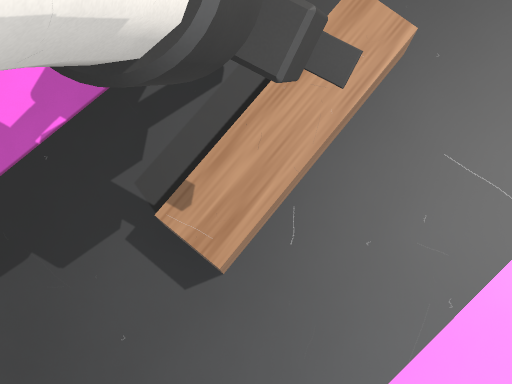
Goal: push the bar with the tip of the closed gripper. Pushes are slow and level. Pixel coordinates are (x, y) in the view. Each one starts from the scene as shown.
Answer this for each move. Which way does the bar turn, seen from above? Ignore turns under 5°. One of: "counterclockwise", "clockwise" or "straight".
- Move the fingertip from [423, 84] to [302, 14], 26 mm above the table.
counterclockwise
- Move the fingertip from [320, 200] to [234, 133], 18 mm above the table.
clockwise
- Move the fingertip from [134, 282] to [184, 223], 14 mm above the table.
straight
